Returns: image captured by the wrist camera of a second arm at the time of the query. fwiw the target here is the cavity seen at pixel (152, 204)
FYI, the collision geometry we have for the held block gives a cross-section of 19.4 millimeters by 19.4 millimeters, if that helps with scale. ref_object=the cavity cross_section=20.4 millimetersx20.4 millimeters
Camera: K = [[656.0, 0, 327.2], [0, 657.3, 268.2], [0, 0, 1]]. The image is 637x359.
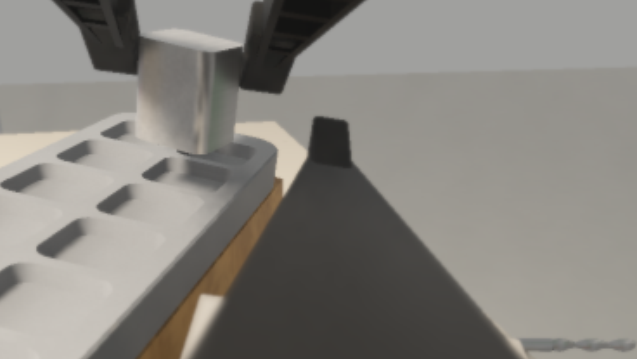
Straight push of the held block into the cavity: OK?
Not yet. Turn the held block 8° counterclockwise, as seen from its tail end. Move the held block 7 mm left and 17 mm to the near side. Then slide it straight in.

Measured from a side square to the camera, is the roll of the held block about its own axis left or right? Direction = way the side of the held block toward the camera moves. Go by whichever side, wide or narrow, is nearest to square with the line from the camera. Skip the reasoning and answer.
Left

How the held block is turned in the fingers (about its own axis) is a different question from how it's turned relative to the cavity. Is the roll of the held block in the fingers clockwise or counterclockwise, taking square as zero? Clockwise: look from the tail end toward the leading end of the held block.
Clockwise

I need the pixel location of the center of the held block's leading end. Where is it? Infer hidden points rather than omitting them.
(186, 137)

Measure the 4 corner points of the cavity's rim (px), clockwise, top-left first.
(89, 209), (130, 181), (208, 199), (176, 230)

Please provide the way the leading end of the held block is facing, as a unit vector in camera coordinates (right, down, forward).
[-0.16, 0.87, 0.46]

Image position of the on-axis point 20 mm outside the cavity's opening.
(156, 120)

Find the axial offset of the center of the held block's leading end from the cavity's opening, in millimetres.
11 mm

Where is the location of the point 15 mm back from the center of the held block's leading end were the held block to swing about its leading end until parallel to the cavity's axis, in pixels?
(190, 77)

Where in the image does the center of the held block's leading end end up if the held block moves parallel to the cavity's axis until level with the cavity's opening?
(183, 180)

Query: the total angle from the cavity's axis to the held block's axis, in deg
0°
